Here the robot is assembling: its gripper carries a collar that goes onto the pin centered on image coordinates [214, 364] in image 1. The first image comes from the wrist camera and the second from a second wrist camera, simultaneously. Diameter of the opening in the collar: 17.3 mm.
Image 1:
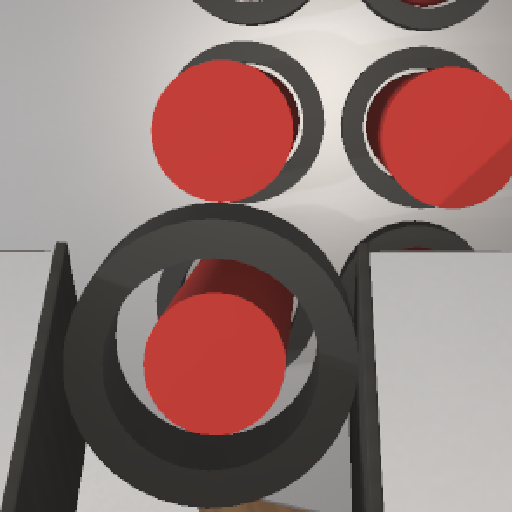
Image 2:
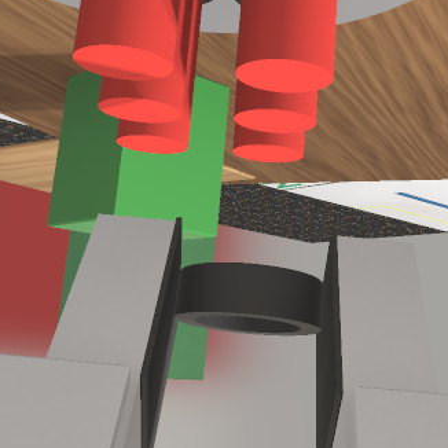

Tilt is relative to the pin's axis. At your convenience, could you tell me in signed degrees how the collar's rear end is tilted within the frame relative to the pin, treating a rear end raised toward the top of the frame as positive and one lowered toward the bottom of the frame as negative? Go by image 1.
-5.5°

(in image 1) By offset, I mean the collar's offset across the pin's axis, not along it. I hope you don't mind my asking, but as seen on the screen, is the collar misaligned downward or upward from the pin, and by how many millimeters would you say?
Upward, 9.4 mm

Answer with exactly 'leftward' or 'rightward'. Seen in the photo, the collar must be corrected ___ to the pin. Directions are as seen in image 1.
leftward

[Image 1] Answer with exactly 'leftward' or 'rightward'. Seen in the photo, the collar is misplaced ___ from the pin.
rightward
